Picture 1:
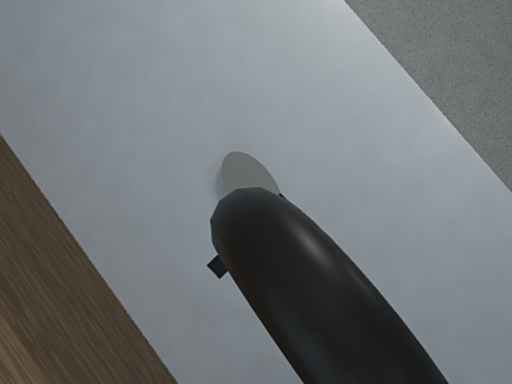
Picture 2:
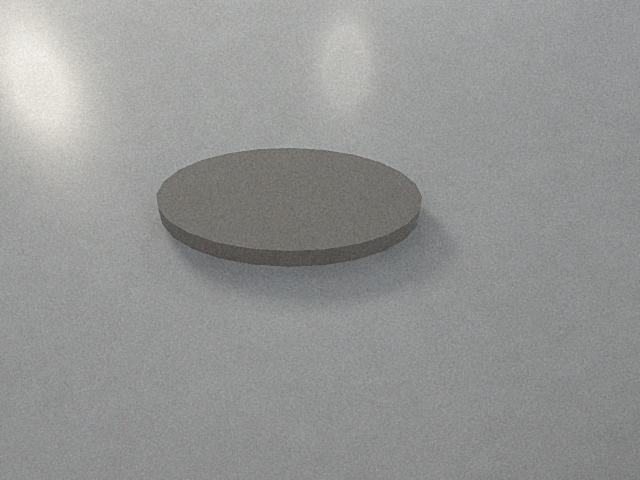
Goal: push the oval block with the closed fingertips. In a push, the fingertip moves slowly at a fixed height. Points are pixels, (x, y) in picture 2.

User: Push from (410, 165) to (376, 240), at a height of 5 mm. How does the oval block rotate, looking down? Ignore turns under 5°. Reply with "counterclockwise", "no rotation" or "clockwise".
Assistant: clockwise
